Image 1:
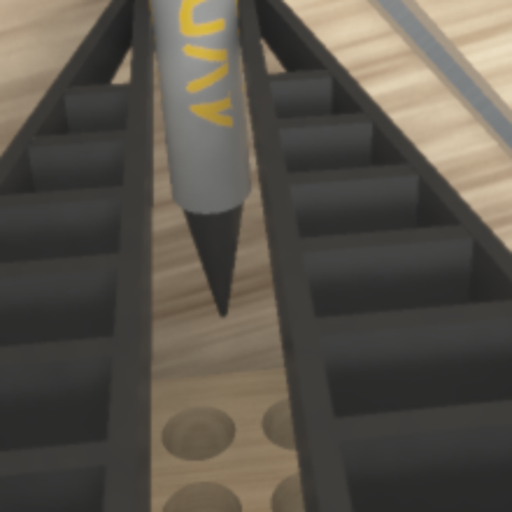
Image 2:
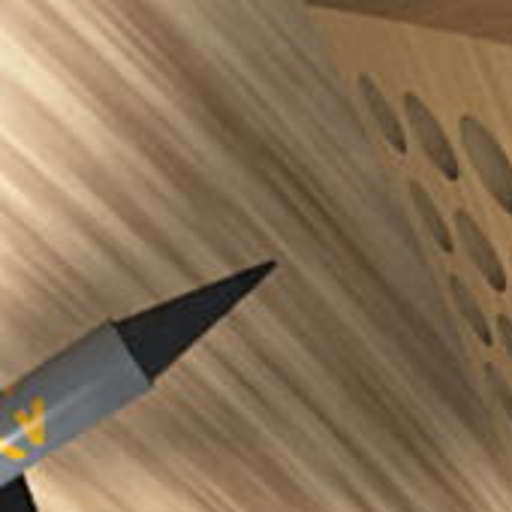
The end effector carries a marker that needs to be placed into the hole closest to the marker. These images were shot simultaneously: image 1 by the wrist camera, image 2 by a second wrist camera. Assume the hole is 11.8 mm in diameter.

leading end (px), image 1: (223, 315)
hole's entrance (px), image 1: (198, 432)
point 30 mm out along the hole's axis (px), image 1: (186, 278)
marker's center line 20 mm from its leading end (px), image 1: (213, 207)
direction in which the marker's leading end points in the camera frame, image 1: [0.04, 0.89, 0.45]
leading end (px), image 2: (275, 262)
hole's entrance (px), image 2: (430, 216)
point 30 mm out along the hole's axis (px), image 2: (243, 322)
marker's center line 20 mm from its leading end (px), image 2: (150, 341)
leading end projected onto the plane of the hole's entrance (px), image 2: (414, 183)
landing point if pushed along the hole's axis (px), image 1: (230, 427)
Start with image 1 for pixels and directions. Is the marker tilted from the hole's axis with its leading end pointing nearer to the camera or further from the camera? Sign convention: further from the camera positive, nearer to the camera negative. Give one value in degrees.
2
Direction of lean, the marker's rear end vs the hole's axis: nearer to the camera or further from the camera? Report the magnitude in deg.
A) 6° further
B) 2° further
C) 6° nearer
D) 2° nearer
D
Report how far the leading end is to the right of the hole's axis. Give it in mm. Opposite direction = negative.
5.1
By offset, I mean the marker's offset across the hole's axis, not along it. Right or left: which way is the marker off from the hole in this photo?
It's off to the right.
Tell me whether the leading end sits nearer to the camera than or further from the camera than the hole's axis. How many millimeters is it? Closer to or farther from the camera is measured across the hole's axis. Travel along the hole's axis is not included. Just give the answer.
0.5 mm further
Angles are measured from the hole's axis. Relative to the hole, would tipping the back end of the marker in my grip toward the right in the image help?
Yes
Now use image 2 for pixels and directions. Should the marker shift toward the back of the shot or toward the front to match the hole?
Toward the back
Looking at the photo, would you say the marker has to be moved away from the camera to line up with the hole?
Yes
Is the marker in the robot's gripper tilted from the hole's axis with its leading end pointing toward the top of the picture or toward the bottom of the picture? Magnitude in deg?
2° up
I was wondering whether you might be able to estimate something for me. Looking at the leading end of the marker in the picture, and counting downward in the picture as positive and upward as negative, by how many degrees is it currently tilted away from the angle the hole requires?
-2°
